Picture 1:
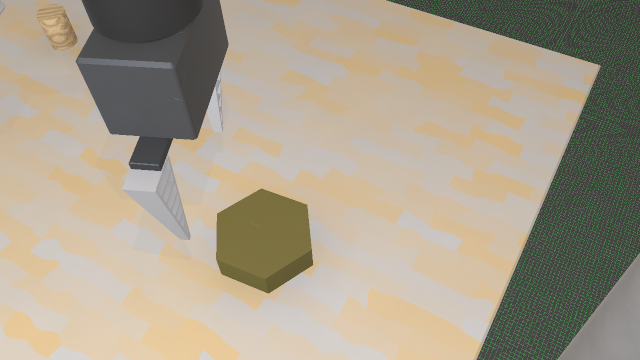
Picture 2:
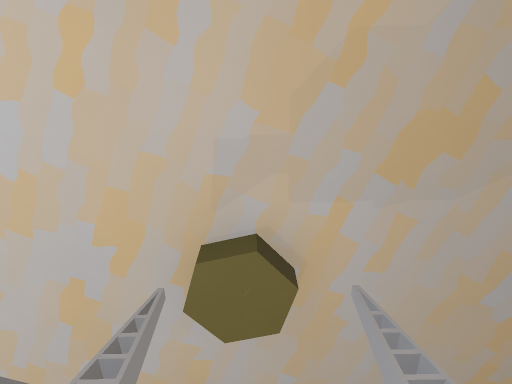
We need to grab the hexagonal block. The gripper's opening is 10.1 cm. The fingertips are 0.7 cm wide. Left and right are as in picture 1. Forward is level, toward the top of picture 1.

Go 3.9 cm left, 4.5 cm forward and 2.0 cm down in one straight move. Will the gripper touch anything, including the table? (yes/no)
no
